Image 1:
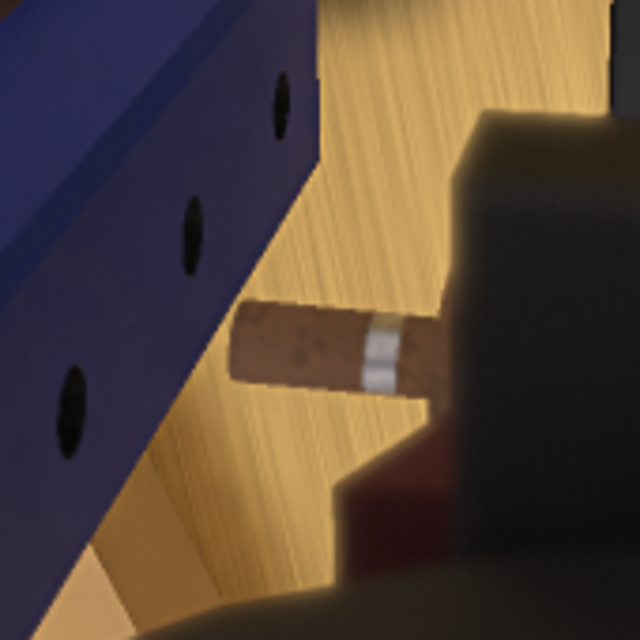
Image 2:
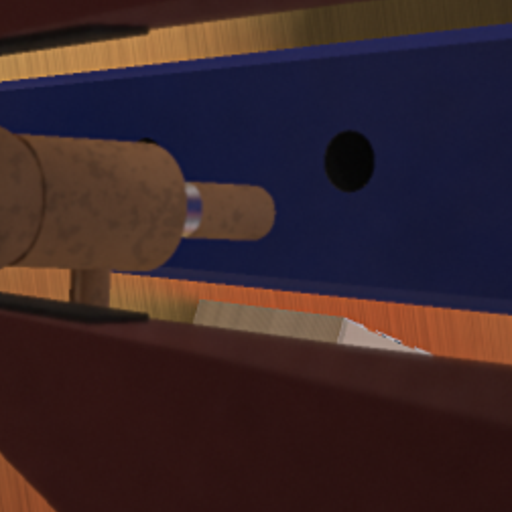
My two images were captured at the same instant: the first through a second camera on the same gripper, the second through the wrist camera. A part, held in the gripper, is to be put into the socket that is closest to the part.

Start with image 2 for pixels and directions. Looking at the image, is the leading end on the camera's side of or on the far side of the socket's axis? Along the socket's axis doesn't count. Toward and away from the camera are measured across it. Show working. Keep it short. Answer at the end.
Image 2: leading end at [255, 213], socket at [348, 161]
Image 1: leading end at [237, 340], socket at [72, 412]
Let g be the gap along the axis, d the offset away from image 2's camera, and s the offset downward in image 2
s ≈ 5.1 mm
In image 2 it looks 8.1 mm out along the axis: 0.69 g + 0.72 d - 0.02 s = 8.1
In image 1 it looks 9.8 mm out along the axis: 0.96 g + 0.25 d - 0.13 s = 9.8
Solving: g = 10.6 mm, d = 1.3 mm
Final answer: Far side
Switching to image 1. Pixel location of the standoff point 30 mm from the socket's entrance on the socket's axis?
[533, 434]
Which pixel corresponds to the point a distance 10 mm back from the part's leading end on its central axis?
[391, 354]
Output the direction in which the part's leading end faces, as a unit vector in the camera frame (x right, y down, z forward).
[-0.99, -0.10, -0.04]
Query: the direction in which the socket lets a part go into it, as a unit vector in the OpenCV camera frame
[-1.00, -0.05, -0.02]
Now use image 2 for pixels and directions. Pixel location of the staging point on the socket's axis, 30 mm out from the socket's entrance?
[97, 160]
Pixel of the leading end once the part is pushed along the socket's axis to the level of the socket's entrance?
[339, 212]
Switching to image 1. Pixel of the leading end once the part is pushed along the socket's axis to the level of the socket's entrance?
[74, 331]
